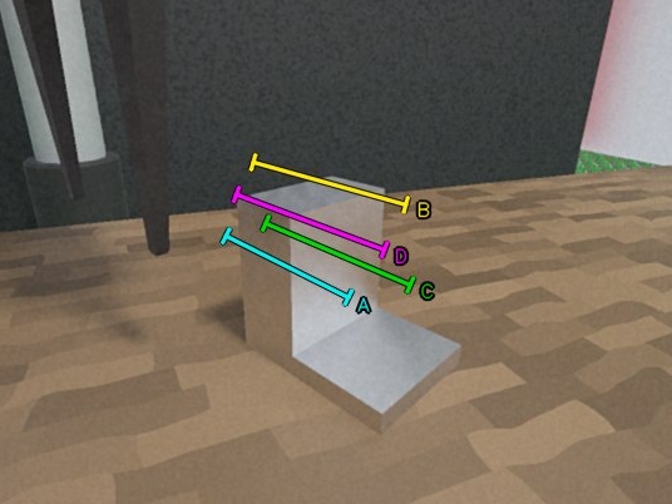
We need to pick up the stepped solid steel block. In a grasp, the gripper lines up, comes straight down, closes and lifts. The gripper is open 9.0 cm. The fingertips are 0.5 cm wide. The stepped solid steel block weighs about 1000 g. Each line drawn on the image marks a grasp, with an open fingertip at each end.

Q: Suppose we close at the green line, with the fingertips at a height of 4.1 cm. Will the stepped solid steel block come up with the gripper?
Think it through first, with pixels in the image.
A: Open fingertips: (265, 223) and (410, 285)
Way in: clear.
The fingers overlap it by 2.6 cm from their tips.
Width at the pads: 3.1 cm
Once gripped, the pads press on it head-on.
Weight: about 1000 g
Center of mass: (323, 282), 0.9 cm horizontally from the middle of where it's gripped
The pads can hold that.
Answer: Yes
